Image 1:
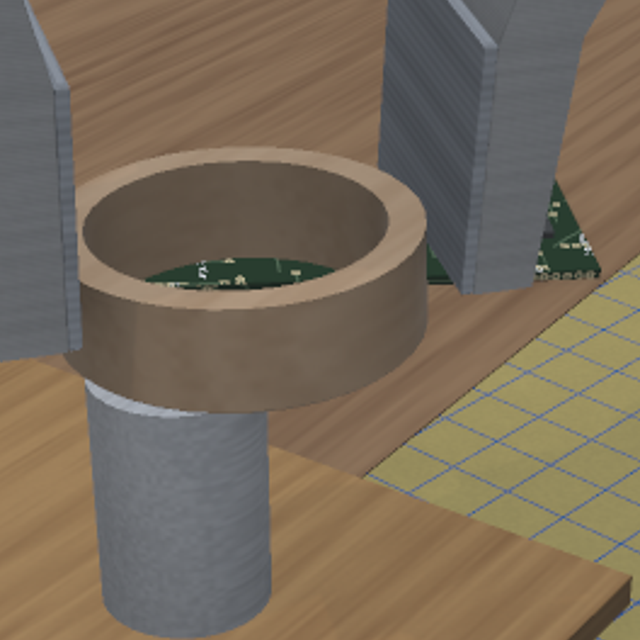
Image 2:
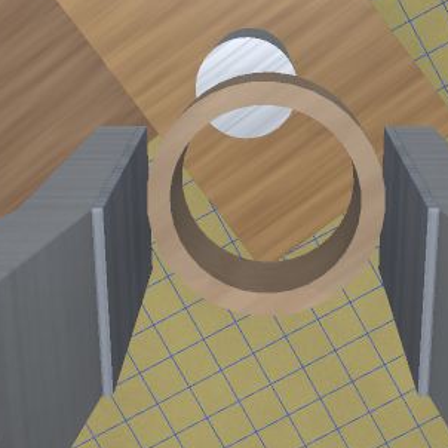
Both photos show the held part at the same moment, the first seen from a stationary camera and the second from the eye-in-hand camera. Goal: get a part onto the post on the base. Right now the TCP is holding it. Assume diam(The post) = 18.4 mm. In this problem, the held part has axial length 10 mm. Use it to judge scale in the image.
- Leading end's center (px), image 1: (243, 322)
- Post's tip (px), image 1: (175, 372)
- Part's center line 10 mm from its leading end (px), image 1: (236, 225)
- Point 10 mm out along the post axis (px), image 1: (171, 282)
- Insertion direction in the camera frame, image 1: [-0.05, 0.82, 0.57]
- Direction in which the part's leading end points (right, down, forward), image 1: [-0.01, 0.82, 0.58]
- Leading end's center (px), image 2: (267, 178)
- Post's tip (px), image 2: (246, 88)
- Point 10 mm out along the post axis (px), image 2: (244, 98)
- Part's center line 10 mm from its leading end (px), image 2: (265, 199)
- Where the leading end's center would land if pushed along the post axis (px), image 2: (267, 158)
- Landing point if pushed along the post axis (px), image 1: (247, 426)

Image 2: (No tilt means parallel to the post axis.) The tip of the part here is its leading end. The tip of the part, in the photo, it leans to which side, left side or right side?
right

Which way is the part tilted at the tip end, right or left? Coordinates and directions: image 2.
Right

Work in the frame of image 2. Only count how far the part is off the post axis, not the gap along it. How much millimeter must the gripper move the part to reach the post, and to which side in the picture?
4 mm to the left

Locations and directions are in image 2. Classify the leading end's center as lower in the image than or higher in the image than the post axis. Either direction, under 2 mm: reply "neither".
Lower

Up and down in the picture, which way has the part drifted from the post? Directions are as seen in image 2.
Down

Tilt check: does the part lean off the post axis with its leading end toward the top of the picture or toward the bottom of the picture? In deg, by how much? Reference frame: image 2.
0°
